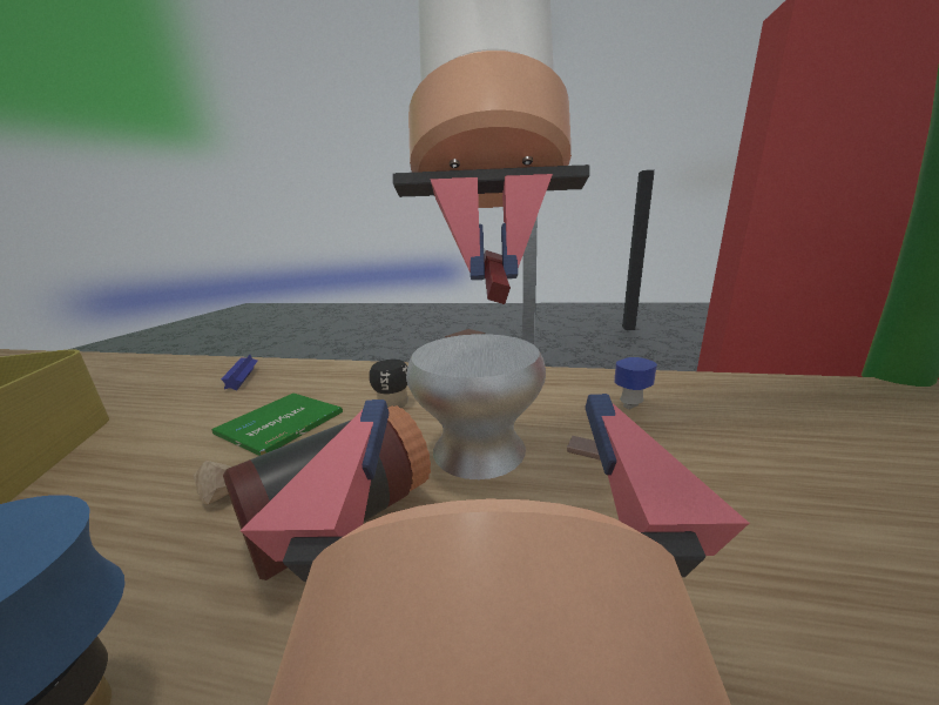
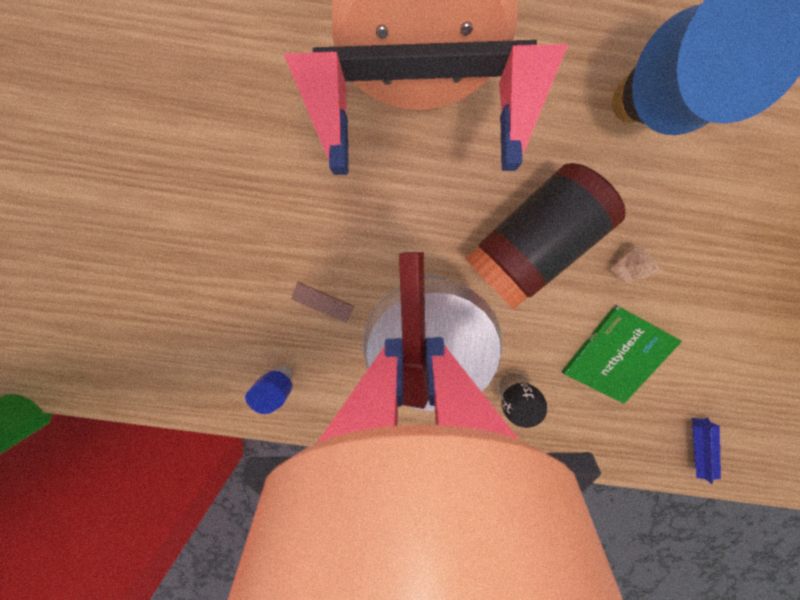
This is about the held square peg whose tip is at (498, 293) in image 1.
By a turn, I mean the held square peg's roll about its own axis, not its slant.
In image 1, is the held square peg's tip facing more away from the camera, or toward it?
Toward
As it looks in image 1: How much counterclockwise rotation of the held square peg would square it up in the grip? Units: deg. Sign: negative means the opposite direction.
+19
